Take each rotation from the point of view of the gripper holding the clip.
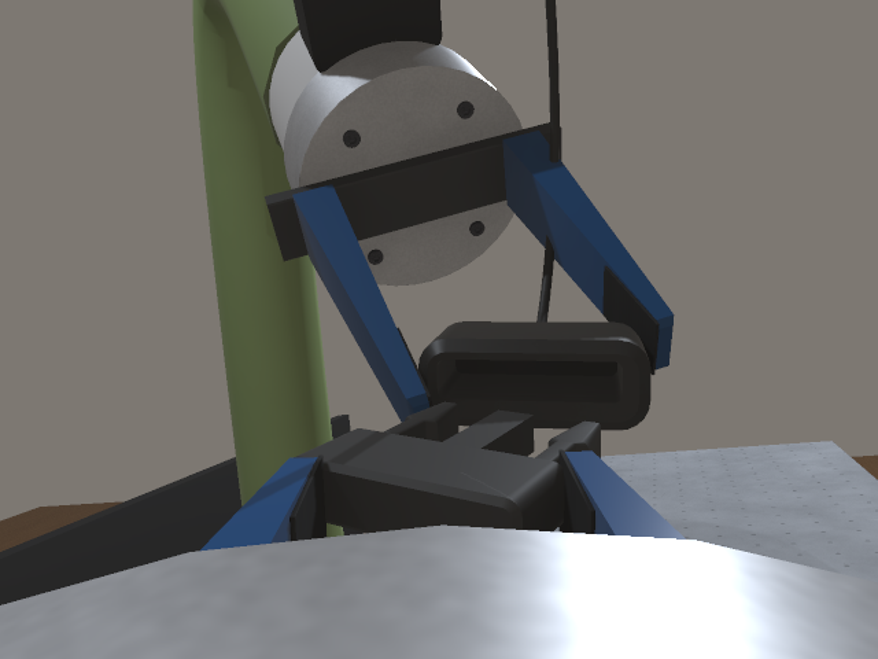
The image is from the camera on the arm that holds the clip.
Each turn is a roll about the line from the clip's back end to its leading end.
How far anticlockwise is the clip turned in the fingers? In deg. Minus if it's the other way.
0.6
